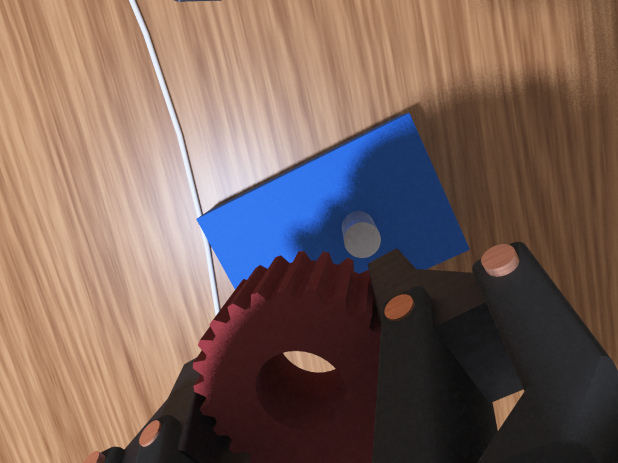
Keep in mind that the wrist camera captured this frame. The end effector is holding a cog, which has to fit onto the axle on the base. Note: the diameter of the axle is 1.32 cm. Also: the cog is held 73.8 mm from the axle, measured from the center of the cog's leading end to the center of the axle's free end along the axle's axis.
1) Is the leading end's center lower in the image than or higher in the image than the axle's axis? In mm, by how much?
4.0 mm lower

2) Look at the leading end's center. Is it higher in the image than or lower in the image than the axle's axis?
lower

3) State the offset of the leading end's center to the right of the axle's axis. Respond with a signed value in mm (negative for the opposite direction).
-15.1

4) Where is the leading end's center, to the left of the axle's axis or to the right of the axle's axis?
left

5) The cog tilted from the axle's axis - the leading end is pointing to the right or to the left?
right

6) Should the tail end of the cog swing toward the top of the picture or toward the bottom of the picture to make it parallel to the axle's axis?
up

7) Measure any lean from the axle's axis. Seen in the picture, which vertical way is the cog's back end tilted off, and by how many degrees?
Down, 5°
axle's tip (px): (362, 240)
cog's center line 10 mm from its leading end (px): (307, 366)
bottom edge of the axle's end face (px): (361, 258)
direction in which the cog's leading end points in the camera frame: [0.16, -0.30, 0.94]
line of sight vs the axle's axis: 14 degrees
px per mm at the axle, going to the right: 2.8
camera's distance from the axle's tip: 17.1 cm
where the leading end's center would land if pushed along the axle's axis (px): (320, 250)
